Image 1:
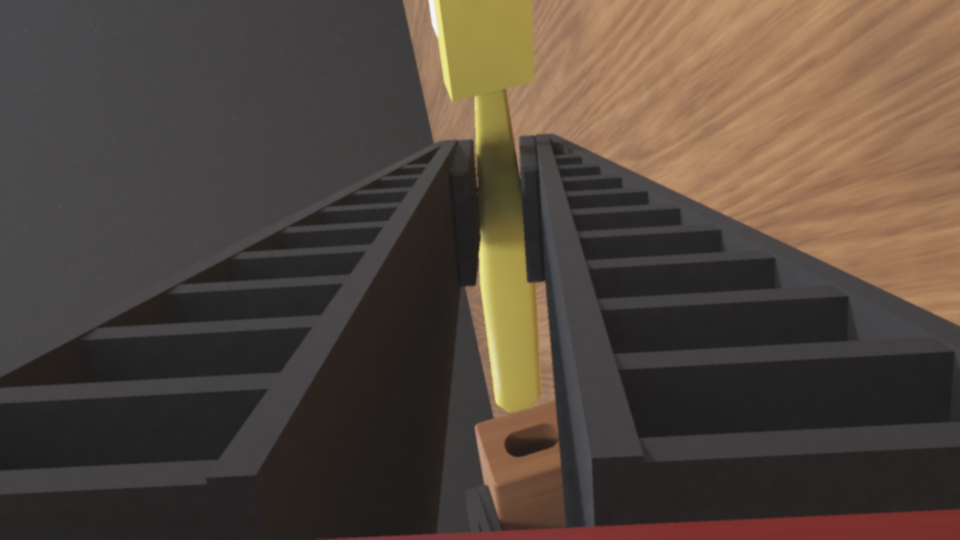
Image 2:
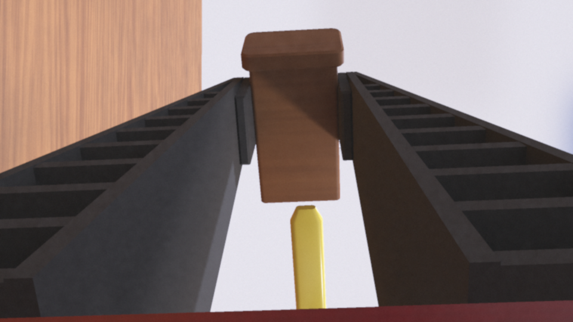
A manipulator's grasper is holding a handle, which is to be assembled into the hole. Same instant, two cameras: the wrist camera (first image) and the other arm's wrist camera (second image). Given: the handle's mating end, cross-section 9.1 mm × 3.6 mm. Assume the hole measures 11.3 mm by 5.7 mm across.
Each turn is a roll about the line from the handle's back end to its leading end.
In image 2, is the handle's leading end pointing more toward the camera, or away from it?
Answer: Toward
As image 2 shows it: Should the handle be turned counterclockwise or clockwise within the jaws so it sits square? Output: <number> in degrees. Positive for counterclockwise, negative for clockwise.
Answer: +15.1
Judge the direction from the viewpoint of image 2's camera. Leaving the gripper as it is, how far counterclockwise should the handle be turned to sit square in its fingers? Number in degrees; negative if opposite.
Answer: +15.1
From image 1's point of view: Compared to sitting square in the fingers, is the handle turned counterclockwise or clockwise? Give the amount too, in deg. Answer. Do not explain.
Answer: Counterclockwise, 15.1°
